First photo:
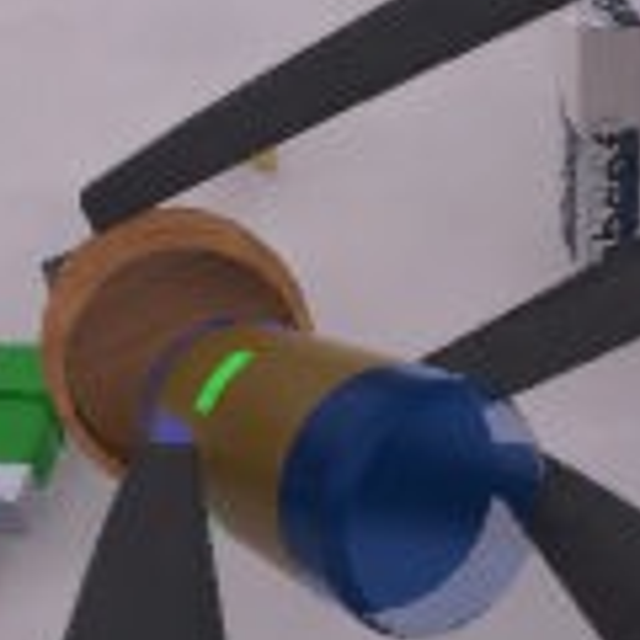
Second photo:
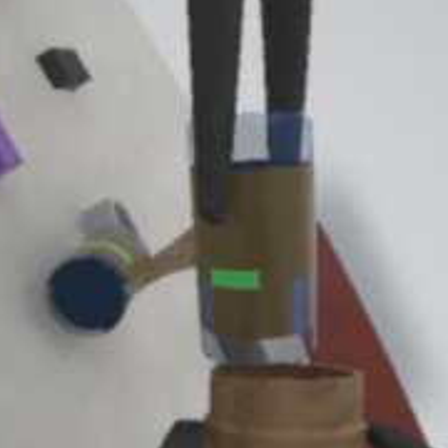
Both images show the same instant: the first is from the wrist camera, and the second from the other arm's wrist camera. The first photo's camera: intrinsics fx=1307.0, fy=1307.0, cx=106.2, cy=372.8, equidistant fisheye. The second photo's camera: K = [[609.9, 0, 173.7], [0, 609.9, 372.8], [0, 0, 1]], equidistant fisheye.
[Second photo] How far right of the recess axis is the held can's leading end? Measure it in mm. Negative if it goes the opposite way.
-7

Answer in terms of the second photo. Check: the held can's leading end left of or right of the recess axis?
Left

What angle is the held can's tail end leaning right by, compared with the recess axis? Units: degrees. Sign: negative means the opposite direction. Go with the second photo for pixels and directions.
-2.5

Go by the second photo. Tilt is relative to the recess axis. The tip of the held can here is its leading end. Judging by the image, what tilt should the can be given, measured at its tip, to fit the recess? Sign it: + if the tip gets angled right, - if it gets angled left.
-2.5°

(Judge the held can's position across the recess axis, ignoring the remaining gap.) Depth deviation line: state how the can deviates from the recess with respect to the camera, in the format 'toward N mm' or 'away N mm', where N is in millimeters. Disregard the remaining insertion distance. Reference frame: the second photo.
toward 3 mm

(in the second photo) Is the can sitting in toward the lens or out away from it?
in

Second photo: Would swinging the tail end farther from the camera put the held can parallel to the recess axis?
Yes

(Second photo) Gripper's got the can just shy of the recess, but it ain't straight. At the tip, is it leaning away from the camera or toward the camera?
Away
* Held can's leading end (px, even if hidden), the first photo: [224, 413]
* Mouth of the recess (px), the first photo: [185, 366]
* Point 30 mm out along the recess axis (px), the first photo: [208, 419]
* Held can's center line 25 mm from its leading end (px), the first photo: [305, 450]
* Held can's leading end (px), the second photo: [258, 352]
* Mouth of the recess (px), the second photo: [287, 370]
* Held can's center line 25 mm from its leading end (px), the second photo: [255, 253]
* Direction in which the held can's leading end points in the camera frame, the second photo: [0.08, 0.91, 0.40]
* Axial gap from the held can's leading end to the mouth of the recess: 5 mm
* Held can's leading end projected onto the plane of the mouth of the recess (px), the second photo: [258, 371]
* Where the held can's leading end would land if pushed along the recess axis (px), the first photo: [220, 405]
